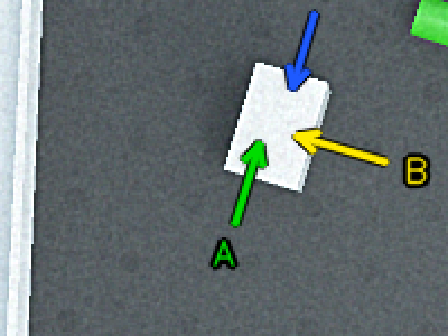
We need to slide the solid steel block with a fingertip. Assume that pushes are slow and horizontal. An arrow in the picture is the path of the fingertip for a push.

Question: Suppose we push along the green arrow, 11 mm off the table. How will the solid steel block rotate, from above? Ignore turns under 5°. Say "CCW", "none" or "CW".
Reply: CW
